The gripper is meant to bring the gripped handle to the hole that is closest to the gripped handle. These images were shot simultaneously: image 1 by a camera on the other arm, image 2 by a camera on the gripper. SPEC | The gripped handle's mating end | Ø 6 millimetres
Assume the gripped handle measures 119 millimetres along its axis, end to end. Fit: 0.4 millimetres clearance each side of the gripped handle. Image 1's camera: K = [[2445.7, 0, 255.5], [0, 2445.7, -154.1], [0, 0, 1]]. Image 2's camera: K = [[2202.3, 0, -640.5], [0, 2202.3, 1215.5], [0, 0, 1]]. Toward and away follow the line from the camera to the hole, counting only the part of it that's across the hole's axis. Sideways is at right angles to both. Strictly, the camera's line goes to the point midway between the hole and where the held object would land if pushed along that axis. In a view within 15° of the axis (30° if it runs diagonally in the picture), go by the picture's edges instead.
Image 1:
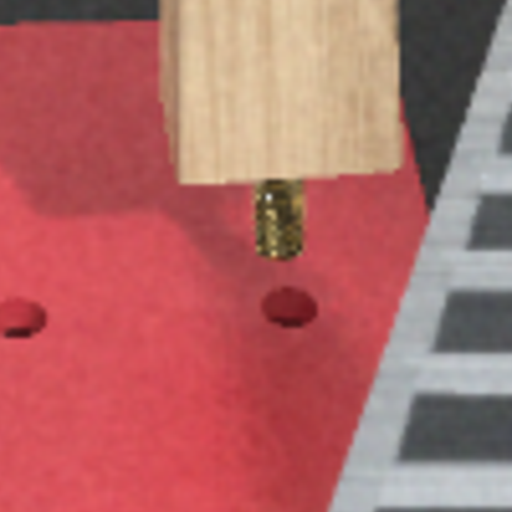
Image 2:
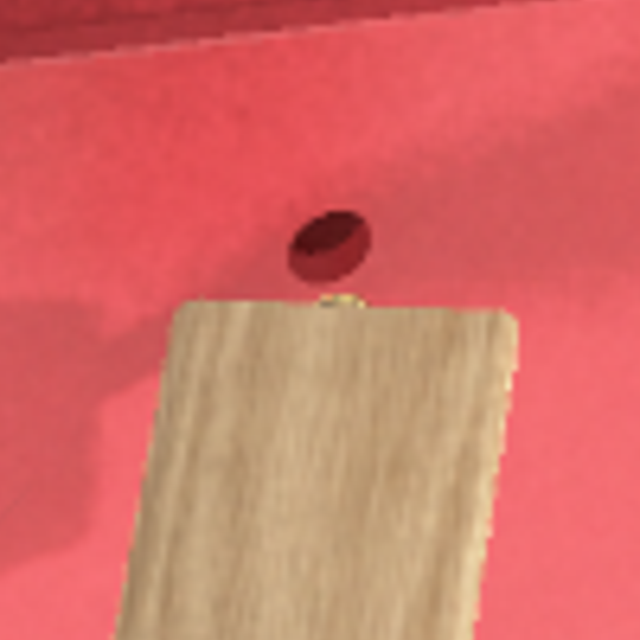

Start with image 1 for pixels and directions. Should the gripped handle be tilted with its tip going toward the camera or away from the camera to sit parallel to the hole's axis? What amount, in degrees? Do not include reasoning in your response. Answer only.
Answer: away, 13°

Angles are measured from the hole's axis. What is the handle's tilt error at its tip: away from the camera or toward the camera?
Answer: The tip is off by 13° toward the camera.

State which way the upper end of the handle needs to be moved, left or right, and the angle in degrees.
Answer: Right, 4 degrees

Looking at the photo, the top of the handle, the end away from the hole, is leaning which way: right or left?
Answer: left
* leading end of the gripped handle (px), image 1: (280, 250)
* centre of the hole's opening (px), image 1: (289, 307)
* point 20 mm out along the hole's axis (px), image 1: (298, 176)
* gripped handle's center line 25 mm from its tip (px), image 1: (276, 52)
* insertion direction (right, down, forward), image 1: [-0.04, 0.84, 0.54]
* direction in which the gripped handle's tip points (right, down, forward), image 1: [0.02, 0.94, 0.33]
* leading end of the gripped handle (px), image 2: (337, 322)
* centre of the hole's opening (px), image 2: (329, 248)
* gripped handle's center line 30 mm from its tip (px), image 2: (296, 560)
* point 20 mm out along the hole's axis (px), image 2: (367, 385)
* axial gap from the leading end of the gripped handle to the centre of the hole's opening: 8.7 mm
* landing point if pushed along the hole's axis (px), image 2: (322, 264)
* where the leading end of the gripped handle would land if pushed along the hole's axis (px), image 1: (276, 305)

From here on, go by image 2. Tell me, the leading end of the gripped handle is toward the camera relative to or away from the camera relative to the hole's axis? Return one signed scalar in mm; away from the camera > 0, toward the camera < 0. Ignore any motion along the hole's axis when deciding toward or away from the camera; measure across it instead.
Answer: 1.3
